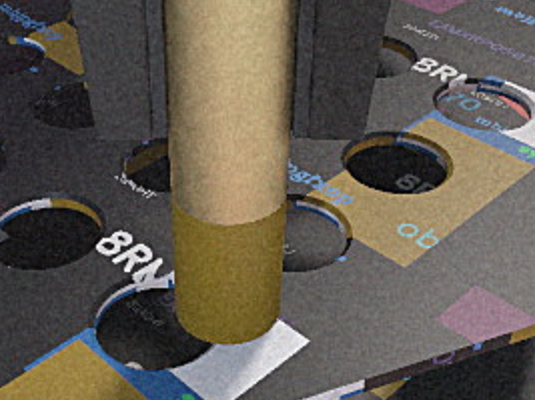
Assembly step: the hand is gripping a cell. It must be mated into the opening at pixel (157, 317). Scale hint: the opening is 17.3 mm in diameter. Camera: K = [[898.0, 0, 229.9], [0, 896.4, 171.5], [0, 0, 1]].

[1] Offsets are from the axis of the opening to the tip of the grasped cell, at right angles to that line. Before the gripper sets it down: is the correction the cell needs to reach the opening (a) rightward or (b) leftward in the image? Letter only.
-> b
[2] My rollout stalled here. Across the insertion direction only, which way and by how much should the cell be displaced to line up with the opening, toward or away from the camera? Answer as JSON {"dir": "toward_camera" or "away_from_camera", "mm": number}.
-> {"dir": "toward_camera", "mm": 1}
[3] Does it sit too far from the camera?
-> Yes.
